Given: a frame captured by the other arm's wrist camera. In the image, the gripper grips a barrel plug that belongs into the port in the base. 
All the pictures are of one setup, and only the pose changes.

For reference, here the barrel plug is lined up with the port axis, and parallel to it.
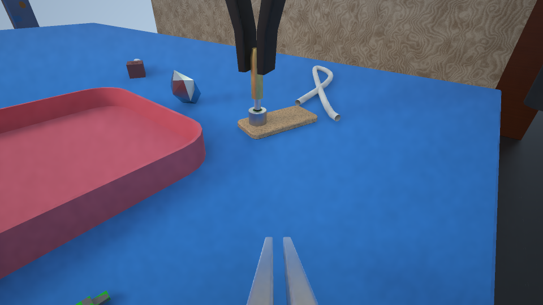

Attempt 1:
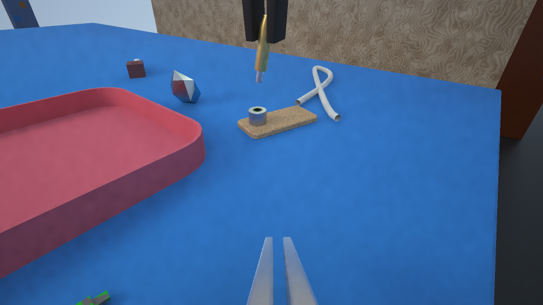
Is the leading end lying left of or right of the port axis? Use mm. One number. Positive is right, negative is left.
1.5
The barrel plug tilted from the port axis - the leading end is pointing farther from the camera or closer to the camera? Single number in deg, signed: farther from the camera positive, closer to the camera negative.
4
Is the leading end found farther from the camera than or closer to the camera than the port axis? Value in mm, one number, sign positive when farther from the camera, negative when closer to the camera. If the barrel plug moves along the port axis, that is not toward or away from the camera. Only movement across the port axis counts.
2.3
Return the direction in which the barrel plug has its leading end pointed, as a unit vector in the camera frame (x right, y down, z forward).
[-0.16, 0.80, 0.58]
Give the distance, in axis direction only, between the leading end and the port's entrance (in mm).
23.3 mm

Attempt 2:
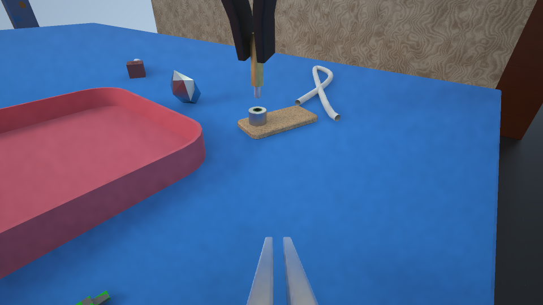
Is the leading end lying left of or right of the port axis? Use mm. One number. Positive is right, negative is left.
0.1
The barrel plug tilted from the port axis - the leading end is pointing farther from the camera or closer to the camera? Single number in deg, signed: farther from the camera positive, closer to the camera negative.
0
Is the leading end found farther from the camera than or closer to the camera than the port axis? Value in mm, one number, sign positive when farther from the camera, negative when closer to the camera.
-0.1
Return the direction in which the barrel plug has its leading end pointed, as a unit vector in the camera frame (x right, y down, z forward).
[-0.01, 0.85, 0.53]
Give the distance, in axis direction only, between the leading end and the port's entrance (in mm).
11.0 mm

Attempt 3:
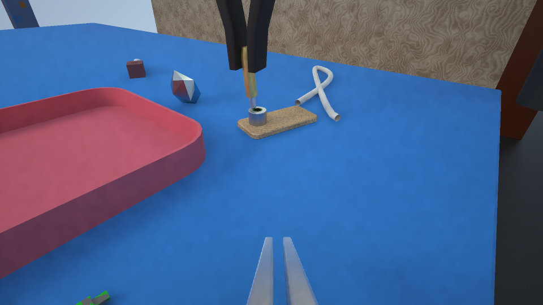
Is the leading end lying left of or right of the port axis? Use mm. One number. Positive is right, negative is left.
-3.6
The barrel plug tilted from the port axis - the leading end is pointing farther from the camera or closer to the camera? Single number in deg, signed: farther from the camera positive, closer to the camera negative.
-3
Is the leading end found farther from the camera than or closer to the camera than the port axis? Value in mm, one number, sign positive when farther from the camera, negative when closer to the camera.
1.8
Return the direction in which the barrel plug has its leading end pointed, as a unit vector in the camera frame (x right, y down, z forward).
[0.08, 0.87, 0.49]
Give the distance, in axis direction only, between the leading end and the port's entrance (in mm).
0.9 mm

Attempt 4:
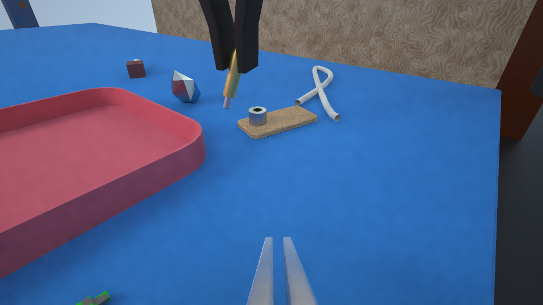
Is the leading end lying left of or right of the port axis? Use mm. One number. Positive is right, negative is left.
-25.9
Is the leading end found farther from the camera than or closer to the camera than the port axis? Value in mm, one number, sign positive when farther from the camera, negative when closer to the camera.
-11.3
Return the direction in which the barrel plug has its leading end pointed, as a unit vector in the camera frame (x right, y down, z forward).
[-0.29, 0.82, 0.50]
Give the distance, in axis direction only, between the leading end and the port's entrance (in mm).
7.2 mm

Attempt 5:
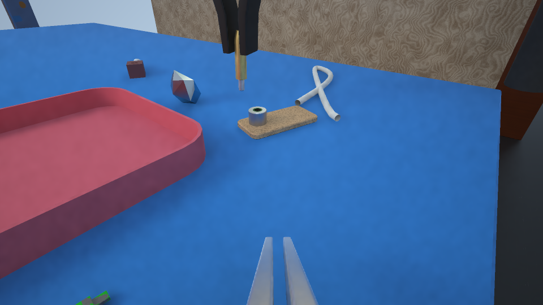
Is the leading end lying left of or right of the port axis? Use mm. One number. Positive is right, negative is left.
-13.4
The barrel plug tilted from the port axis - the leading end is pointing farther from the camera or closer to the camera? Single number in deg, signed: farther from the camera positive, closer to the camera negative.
-2
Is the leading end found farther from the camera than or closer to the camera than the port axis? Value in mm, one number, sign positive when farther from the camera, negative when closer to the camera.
23.1
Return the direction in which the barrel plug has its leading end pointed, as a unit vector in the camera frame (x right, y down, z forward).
[-0.03, 0.86, 0.50]
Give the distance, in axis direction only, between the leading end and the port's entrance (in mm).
9.6 mm

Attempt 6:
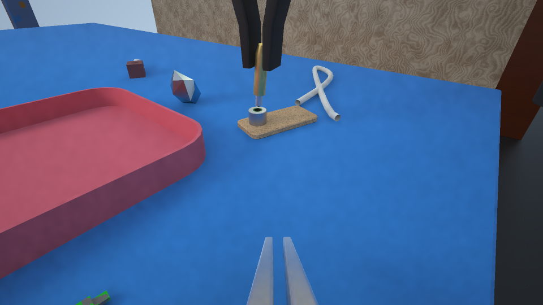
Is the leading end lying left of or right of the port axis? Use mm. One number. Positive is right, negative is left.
0.8
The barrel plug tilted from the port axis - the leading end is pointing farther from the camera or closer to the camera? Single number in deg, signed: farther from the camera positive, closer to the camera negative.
6
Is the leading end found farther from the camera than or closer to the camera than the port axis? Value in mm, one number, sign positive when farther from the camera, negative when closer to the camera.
-1.9
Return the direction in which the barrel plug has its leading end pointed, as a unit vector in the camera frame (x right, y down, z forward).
[-0.09, 0.79, 0.60]
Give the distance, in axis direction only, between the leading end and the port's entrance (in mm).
4.6 mm

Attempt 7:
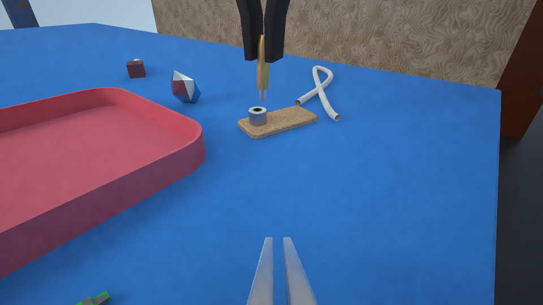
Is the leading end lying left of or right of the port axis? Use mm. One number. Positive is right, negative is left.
4.3
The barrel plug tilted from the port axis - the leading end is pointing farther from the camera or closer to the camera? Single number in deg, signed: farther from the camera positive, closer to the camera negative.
1
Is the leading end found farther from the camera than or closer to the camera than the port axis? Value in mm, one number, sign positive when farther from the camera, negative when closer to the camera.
-4.9
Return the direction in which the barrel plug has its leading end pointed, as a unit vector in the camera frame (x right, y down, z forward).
[-0.04, 0.84, 0.55]
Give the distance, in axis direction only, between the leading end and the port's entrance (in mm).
10.2 mm
